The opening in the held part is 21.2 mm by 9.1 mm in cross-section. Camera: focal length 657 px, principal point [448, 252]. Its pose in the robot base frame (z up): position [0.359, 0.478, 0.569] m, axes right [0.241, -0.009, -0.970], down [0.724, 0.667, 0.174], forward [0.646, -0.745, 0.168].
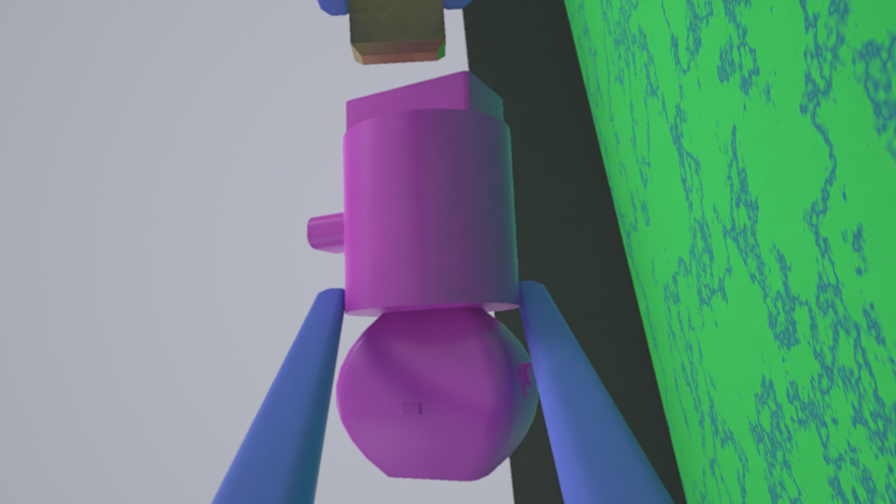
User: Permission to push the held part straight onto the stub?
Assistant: No. Turn the held part 29 deg clockwise, as seen from its back end. Shift the held part 5 mm to the left and 6 mm toward the viewer. Then guide it straight on.
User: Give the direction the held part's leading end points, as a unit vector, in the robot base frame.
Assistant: [-0.62, -0.78, -0.11]
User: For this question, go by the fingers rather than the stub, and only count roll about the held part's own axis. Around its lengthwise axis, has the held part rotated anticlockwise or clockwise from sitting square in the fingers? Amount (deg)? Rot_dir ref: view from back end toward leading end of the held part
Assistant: Anticlockwise, 29 deg
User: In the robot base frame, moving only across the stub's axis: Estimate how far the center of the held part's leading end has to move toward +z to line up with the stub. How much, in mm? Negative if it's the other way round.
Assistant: 3
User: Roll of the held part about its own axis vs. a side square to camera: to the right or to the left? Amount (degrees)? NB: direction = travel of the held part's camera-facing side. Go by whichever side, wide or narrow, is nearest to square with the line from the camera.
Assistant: Left, 29 deg
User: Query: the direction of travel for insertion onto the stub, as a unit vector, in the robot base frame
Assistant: [-0.63, -0.77, -0.08]
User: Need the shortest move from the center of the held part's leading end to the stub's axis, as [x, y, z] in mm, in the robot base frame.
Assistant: [-5.9, 4.4, 3.4]
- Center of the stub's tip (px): [399, 58]
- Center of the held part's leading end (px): [424, 100]
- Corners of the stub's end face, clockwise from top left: [361, 56], [437, 51], [437, 61], [363, 65]
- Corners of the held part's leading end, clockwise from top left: [343, 100], [468, 68], [504, 99], [388, 125]
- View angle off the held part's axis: 68 deg
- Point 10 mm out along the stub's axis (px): [402, 101]
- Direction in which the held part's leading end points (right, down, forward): [-0.04, -0.99, 0.16]
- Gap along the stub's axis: 7 mm
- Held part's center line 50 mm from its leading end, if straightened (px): [438, 317]
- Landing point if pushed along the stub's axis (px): [422, 69]
